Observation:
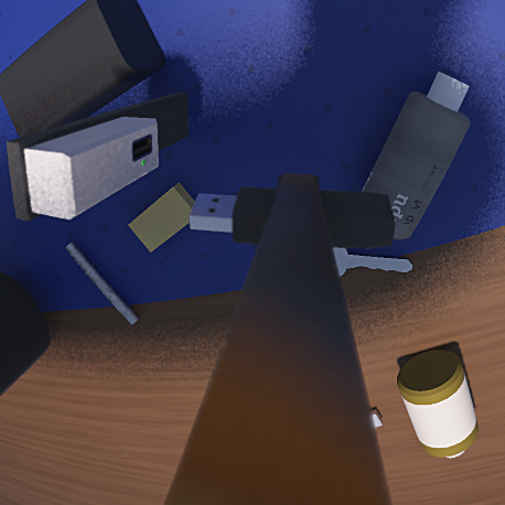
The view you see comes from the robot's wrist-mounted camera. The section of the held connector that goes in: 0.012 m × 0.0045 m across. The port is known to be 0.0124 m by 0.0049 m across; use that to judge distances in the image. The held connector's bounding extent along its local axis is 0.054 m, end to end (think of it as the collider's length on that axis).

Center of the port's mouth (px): (142, 147)
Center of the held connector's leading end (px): (194, 210)
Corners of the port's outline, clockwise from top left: (133, 144), (150, 136), (151, 150), (133, 159)
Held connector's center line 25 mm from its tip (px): (284, 216)
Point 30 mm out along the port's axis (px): (227, 154)
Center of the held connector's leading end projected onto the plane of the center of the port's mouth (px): (112, 199)

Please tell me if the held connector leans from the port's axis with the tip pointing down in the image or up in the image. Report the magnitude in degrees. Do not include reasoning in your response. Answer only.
2° down

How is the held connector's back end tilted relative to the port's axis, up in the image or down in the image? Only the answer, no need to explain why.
Up

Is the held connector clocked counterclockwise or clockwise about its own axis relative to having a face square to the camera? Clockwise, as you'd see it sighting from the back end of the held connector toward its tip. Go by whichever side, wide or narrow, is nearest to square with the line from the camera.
Counterclockwise

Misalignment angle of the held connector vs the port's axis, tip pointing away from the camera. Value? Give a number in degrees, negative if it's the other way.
-8

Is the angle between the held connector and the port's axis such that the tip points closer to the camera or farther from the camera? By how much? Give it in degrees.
8° closer

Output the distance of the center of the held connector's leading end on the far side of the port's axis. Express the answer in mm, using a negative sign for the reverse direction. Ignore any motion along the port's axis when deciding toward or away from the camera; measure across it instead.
-15.9

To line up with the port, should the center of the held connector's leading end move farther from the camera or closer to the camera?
Farther

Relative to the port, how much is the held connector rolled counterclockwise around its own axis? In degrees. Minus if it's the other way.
12
